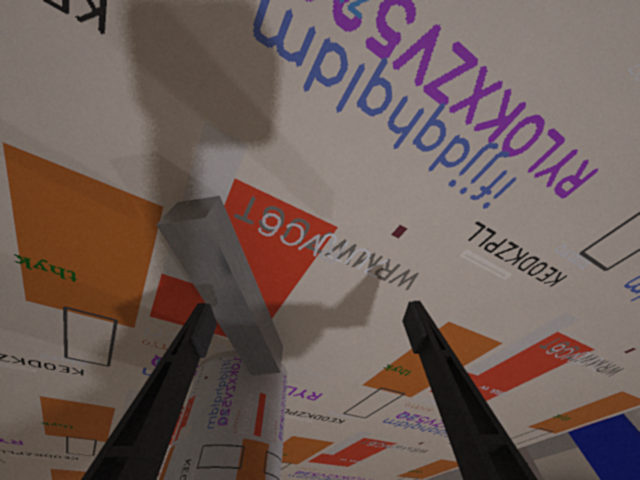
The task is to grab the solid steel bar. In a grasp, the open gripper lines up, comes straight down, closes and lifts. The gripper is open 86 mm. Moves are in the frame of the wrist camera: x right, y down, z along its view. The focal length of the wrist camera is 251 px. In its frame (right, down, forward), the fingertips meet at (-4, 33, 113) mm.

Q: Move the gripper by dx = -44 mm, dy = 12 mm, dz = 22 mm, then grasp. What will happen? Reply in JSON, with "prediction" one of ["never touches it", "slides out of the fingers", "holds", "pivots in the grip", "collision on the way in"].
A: {"prediction": "never touches it"}

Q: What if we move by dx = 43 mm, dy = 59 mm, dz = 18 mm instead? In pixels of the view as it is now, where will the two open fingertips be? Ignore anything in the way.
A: (311, 417) and (474, 412)

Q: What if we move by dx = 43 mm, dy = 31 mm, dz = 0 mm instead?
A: (310, 383) and (498, 378)

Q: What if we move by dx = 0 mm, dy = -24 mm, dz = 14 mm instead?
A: (226, 257) and (395, 256)

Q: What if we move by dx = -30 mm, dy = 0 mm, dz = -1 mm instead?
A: (147, 313) and (340, 311)

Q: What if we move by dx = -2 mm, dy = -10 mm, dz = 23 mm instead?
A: (229, 282) and (387, 281)

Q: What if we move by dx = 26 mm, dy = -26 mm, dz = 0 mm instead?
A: (273, 254) and (462, 254)
